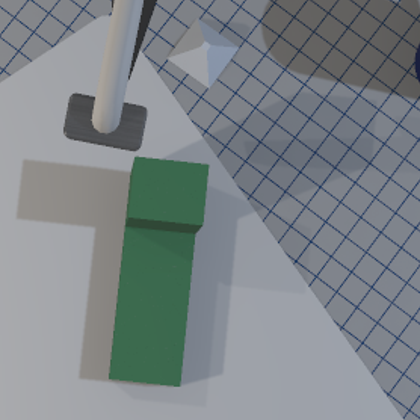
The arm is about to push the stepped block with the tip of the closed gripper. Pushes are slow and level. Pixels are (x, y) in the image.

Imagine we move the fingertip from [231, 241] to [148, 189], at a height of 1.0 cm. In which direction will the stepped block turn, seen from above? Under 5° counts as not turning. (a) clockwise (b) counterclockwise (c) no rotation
b
